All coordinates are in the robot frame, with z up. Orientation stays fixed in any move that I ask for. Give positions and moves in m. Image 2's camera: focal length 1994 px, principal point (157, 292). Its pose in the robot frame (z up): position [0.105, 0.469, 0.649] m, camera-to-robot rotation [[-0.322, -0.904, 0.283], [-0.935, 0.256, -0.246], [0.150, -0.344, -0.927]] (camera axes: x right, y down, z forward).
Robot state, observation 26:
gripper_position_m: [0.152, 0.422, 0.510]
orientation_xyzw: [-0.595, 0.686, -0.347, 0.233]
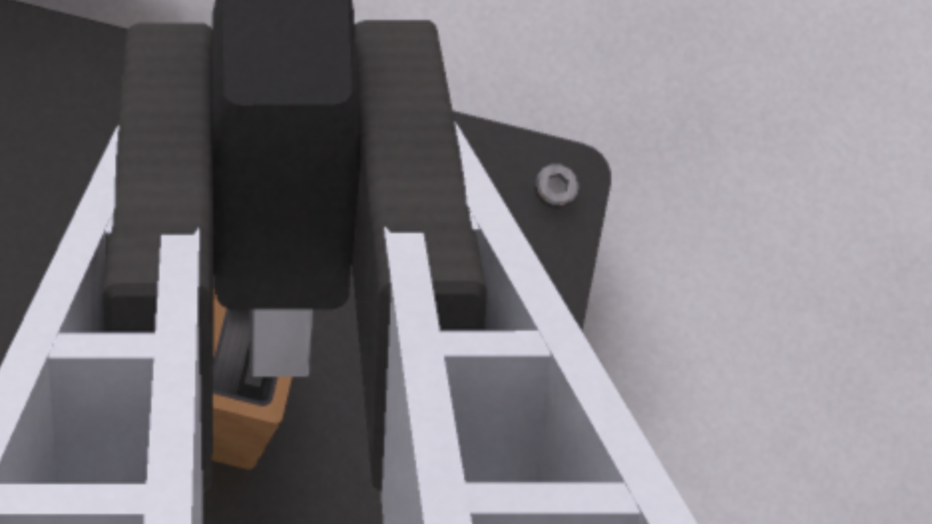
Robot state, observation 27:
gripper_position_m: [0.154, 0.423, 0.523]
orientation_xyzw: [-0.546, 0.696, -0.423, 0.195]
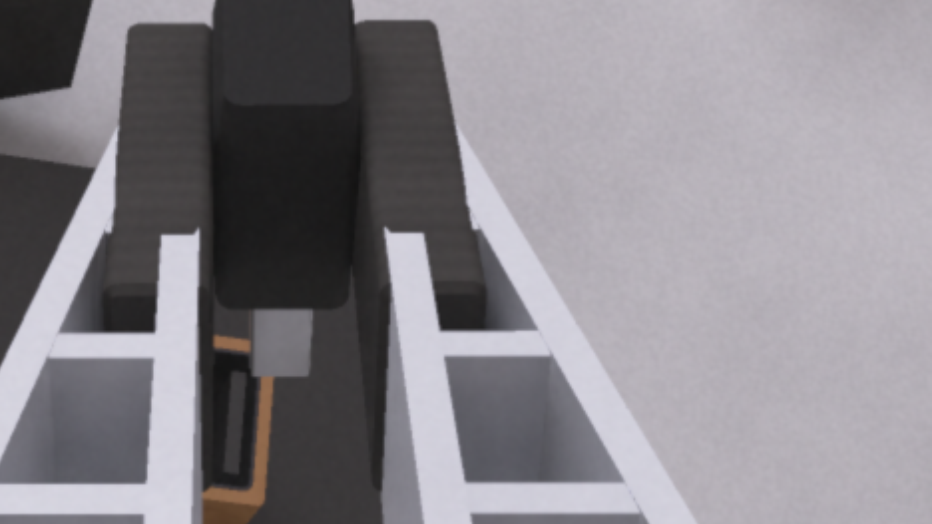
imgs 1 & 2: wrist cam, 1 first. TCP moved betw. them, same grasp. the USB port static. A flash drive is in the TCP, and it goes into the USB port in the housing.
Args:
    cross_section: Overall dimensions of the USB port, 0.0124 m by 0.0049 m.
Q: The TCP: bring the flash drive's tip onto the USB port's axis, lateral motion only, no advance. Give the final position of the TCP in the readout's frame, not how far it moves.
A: [0.153, 0.423, 0.523]
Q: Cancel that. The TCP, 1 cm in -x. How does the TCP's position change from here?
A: [-0.010, 0.000, 0.000]
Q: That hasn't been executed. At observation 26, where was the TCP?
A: [0.152, 0.422, 0.510]
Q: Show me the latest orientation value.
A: [-0.546, 0.696, -0.423, 0.195]
